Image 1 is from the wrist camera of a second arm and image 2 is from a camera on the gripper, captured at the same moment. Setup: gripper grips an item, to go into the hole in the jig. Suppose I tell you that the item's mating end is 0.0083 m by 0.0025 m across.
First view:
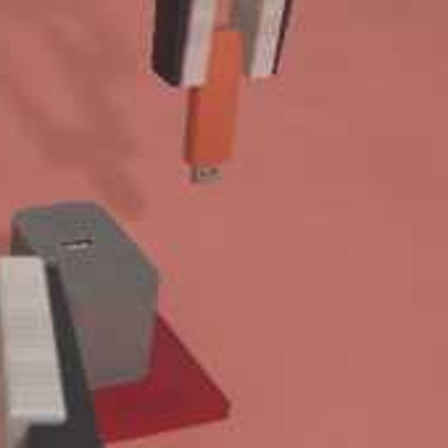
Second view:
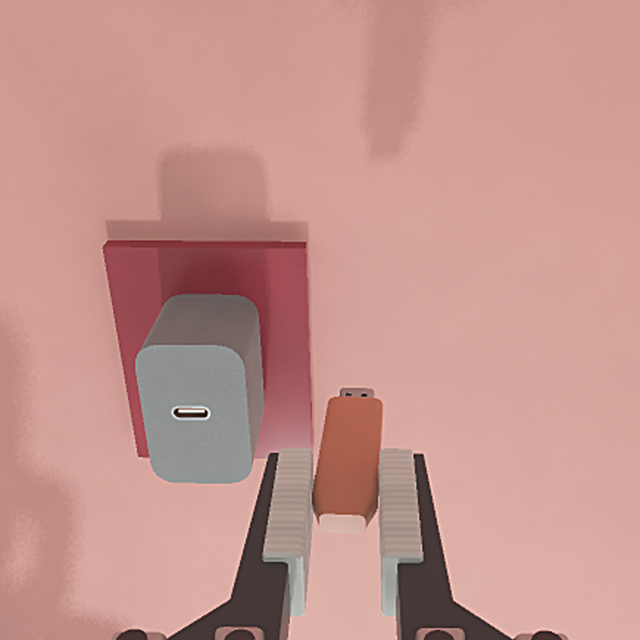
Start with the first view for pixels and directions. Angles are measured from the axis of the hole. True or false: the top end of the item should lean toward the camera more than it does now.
False
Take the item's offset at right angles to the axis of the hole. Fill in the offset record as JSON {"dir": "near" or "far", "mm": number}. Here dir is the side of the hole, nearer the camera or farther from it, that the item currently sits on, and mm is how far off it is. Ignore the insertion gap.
{"dir": "far", "mm": 31}
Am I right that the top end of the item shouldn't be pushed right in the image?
No
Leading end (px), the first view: x=204, y=181
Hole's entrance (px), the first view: x=77, y=243
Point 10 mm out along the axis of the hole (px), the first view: x=80, y=210
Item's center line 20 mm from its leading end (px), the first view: x=211, y=116
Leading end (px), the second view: x=357, y=391
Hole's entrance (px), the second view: x=190, y=412
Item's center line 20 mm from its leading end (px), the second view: x=351, y=441
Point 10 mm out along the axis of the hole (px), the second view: x=182, y=436
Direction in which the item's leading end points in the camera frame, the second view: [0.06, -0.48, 0.87]
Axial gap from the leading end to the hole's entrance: 6 mm
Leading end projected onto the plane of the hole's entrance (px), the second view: x=357, y=377
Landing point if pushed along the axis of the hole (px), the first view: x=201, y=201
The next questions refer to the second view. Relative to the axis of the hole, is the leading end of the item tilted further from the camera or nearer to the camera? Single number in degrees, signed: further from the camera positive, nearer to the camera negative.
-1
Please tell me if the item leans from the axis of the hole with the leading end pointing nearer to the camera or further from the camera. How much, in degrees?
1° nearer
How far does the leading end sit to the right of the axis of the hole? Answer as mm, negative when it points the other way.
39
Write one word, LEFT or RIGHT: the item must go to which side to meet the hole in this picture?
LEFT
